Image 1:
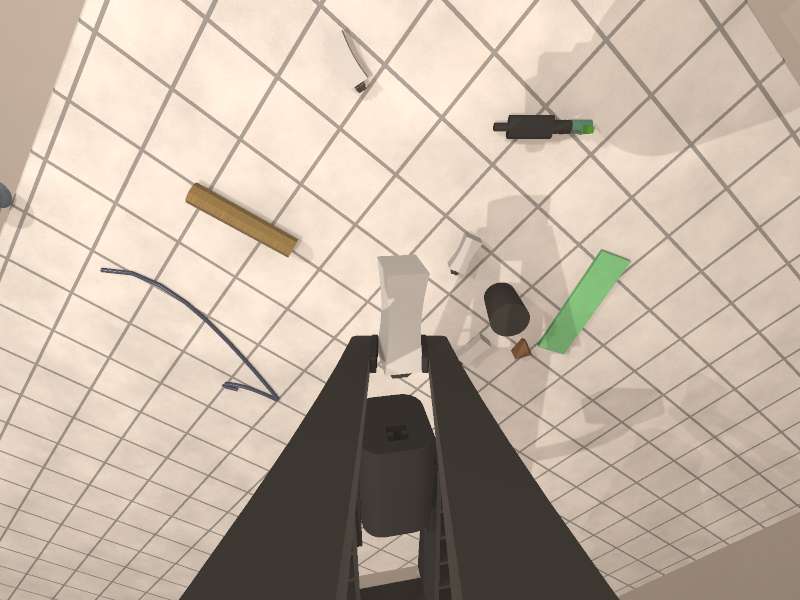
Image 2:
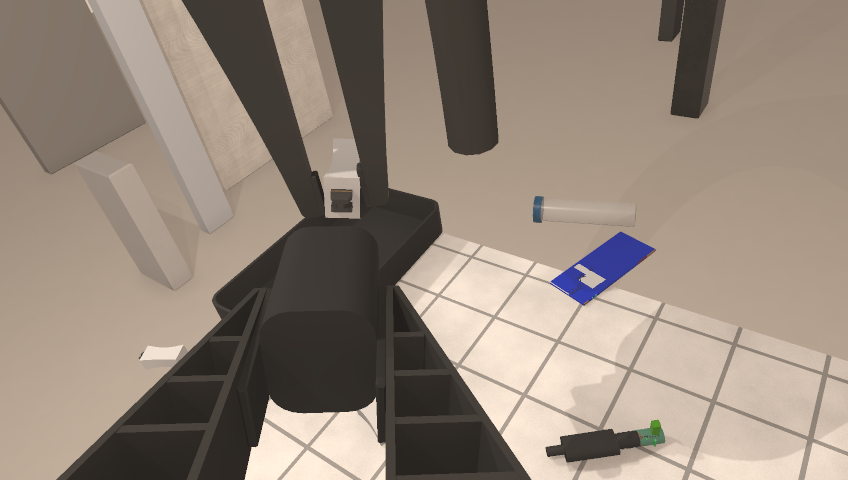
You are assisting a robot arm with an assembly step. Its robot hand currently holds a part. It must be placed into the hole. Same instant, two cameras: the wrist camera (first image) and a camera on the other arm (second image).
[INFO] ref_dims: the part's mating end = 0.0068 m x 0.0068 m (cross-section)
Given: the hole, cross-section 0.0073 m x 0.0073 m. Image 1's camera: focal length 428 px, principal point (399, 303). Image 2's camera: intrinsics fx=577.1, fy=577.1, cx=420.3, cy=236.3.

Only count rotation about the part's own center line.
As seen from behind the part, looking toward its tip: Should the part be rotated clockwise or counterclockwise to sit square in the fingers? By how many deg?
clockwise, 12°
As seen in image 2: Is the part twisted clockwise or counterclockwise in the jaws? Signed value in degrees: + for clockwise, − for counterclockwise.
12
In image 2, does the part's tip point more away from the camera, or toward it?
toward
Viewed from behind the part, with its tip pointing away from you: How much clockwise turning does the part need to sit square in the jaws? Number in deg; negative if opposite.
12
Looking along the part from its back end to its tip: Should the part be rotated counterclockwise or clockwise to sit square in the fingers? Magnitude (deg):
clockwise, 12°
